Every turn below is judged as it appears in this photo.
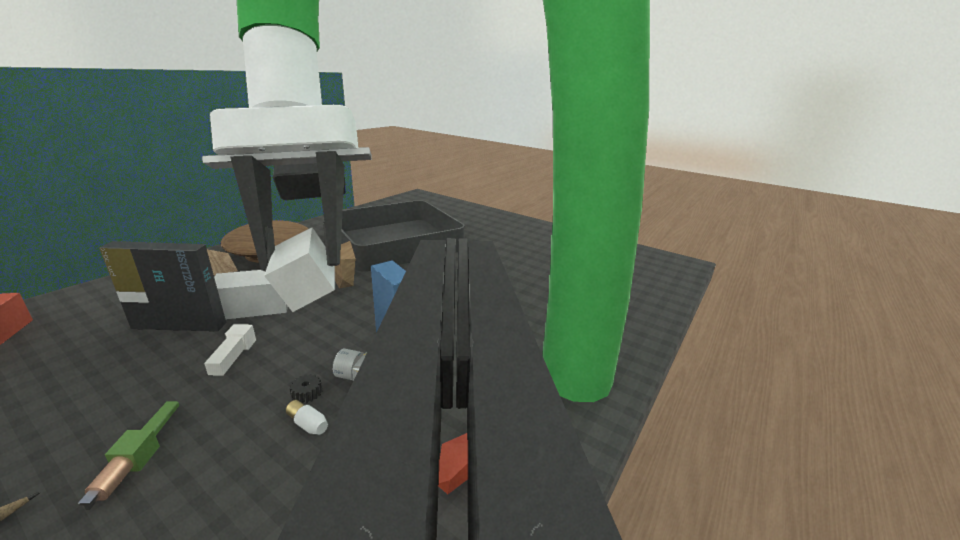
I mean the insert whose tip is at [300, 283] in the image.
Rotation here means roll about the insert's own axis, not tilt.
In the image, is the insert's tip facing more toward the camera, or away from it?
Toward
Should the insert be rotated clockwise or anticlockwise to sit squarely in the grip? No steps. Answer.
Clockwise
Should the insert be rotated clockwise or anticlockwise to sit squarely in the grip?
Clockwise
